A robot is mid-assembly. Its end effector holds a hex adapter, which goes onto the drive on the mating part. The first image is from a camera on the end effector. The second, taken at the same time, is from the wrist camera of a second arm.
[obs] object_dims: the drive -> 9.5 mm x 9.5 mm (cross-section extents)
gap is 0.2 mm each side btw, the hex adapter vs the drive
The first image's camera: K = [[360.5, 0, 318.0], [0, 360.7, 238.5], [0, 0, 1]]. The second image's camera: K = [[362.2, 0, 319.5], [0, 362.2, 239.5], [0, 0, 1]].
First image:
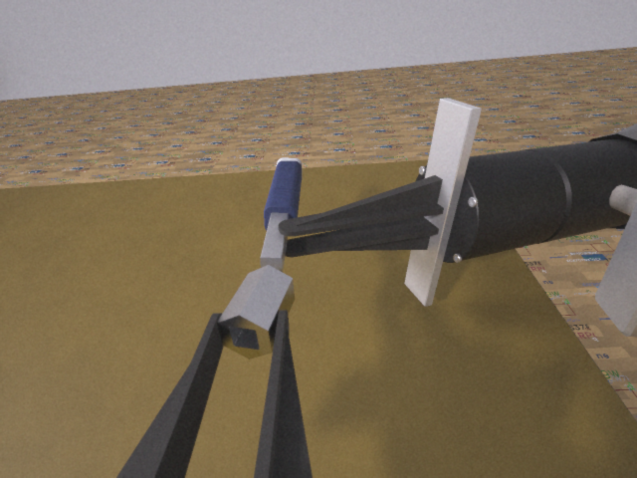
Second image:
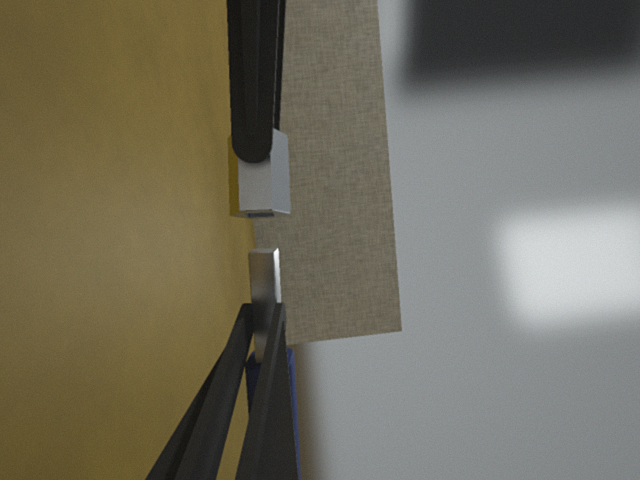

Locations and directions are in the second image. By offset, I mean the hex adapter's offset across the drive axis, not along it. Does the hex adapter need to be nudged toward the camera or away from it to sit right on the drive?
Away from it
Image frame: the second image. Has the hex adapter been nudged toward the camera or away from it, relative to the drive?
Toward it
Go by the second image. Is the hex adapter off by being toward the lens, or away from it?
Toward the lens, 2 mm.
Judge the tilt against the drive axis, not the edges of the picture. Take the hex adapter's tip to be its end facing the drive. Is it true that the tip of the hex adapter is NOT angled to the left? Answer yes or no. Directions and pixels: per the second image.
no
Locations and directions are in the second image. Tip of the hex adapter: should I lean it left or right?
Right.
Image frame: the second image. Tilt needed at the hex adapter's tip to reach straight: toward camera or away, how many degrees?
Away, 12.9°
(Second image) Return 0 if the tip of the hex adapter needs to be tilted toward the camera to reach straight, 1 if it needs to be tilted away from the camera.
1
